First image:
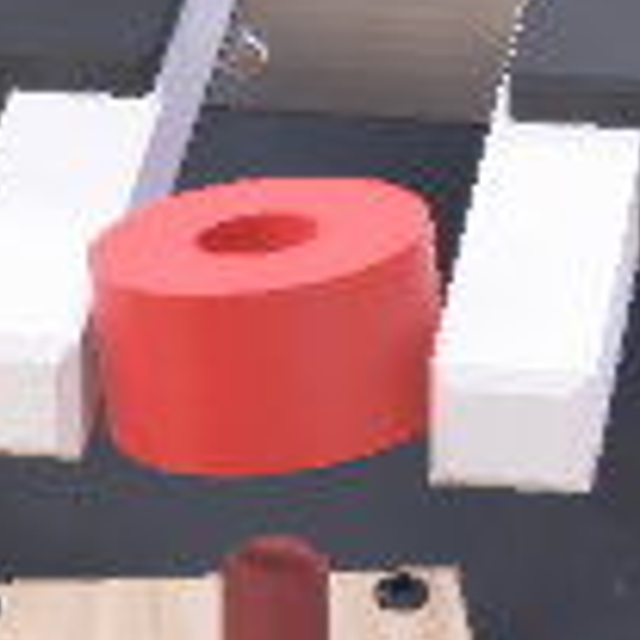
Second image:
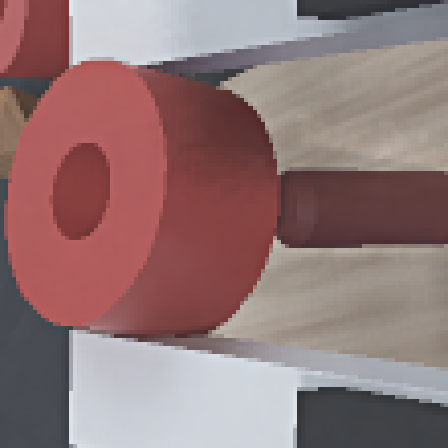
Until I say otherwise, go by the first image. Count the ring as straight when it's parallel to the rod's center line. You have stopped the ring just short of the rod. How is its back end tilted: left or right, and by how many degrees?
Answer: Left, 7.3°

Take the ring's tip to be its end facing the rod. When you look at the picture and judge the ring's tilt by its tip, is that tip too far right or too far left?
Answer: The tip is too far right.

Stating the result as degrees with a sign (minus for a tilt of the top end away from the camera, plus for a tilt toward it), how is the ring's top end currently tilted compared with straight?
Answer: -7.2°

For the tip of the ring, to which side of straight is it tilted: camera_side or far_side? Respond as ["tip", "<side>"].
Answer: ["tip", "camera_side"]
